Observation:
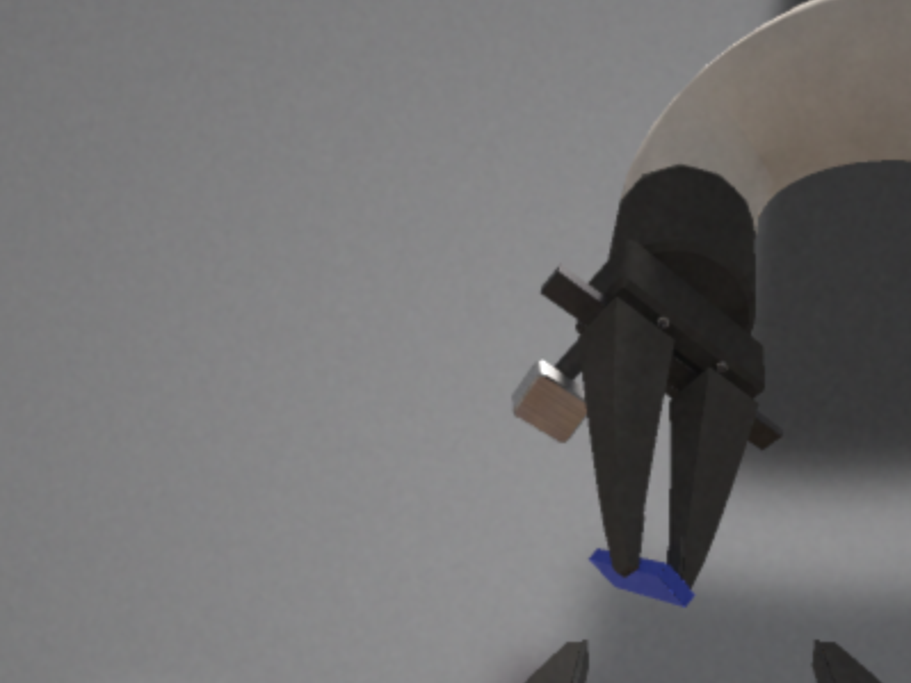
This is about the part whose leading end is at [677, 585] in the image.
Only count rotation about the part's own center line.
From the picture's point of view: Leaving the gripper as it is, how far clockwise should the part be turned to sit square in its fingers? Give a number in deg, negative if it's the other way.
-17

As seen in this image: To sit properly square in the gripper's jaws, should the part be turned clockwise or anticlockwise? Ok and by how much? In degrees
anticlockwise, 17°

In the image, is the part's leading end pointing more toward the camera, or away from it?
toward

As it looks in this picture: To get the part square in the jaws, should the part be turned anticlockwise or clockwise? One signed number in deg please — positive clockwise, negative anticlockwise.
-17
